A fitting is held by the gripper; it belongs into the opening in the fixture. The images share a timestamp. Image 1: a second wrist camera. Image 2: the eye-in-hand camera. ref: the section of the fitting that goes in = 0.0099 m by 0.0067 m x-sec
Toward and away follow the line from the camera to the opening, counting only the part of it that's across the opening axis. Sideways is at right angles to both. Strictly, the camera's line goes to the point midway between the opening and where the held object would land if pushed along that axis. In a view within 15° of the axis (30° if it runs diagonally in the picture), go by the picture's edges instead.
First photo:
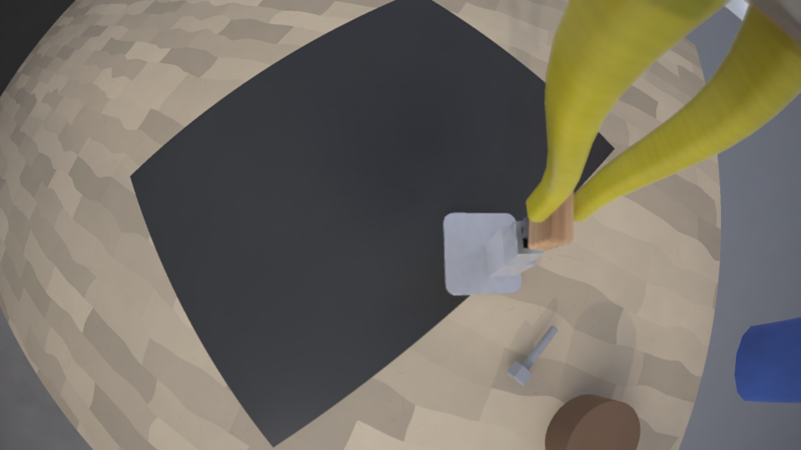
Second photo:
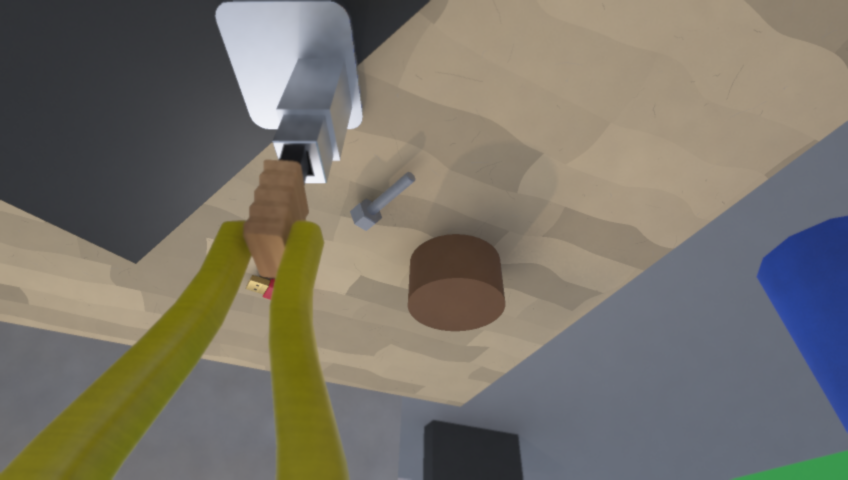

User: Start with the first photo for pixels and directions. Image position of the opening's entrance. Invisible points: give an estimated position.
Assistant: (529, 237)
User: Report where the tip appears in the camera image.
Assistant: (528, 229)
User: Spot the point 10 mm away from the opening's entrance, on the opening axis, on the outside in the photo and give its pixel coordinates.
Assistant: (536, 231)
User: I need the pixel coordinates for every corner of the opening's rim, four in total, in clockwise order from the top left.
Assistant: (521, 227), (534, 227), (537, 247), (523, 248)
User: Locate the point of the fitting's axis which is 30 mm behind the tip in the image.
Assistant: (554, 216)
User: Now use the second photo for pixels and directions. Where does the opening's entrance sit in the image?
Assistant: (300, 163)
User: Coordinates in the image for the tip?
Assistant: (296, 155)
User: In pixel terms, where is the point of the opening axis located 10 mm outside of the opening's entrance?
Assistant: (293, 184)
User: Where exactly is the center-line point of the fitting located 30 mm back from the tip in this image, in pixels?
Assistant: (276, 231)
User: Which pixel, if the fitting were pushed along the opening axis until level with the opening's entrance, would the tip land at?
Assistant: (297, 153)
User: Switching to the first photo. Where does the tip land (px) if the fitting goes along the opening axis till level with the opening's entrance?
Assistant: (528, 229)
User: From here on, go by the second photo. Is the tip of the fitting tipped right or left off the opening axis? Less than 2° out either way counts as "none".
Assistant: left
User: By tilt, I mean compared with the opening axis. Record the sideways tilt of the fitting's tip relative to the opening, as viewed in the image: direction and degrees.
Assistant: Left, 3°
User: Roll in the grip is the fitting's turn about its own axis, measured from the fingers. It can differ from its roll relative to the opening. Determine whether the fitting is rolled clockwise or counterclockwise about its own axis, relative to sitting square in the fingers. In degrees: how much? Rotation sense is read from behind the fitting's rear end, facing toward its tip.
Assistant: clockwise, 7°
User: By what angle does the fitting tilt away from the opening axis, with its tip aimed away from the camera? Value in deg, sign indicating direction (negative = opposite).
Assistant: -7
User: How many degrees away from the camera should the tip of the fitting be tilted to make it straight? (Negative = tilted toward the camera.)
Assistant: 7°
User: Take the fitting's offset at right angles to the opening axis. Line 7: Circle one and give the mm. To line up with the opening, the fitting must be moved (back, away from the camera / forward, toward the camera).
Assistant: Back, away from the camera, 3.7 mm
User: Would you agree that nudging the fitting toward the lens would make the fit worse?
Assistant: Yes
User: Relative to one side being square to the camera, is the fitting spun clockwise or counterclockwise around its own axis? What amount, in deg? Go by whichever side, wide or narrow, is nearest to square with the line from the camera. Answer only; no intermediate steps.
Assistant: counterclockwise, 17°
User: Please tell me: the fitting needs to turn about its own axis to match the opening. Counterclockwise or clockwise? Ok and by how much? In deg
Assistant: counterclockwise, 7°
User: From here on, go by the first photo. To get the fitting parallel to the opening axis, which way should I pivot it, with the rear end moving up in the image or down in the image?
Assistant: up
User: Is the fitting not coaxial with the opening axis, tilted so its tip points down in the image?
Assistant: no
